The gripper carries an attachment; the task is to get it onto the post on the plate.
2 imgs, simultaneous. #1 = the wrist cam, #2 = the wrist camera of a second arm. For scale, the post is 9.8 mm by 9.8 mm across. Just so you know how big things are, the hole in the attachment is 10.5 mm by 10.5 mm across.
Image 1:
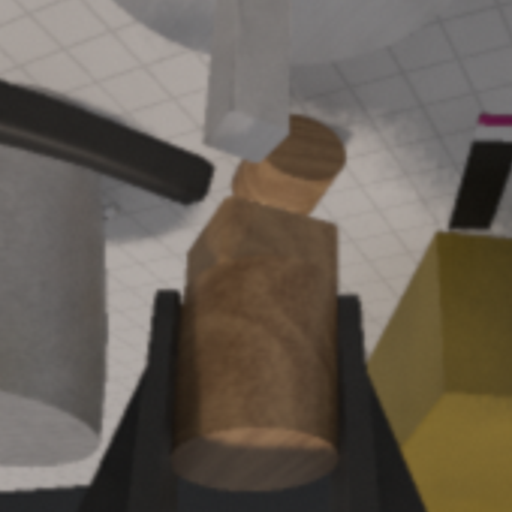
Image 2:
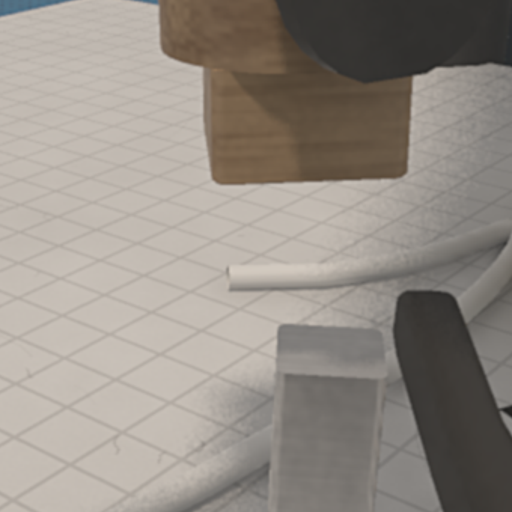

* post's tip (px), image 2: [330, 350]
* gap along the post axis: 18.4 mm
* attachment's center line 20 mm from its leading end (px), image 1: [255, 377]
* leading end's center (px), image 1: [260, 238]
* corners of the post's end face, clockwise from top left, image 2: [277, 323], [381, 328], [388, 379], [275, 372]
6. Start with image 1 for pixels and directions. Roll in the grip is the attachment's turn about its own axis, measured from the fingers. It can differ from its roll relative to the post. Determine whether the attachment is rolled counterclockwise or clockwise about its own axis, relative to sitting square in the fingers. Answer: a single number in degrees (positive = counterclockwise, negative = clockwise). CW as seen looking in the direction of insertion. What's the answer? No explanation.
-22
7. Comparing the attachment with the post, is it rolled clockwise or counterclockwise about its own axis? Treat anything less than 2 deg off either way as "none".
counterclockwise
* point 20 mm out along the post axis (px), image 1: [238, 258]
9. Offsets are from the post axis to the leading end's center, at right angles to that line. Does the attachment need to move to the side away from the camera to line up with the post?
Yes
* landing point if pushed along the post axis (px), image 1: [265, 127]
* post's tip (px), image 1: [245, 137]
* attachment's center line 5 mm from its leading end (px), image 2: [300, 94]
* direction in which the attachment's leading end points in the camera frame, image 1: [0.02, -0.86, 0.51]
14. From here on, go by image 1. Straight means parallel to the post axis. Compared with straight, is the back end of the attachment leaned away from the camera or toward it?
Toward the camera
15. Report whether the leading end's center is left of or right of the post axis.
right
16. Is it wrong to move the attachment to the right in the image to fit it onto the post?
Yes
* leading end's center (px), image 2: [299, 151]
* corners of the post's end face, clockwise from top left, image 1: [231, 109], [291, 131], [257, 164], [200, 143]
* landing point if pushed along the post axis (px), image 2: [288, 341]
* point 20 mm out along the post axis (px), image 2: [346, 139]
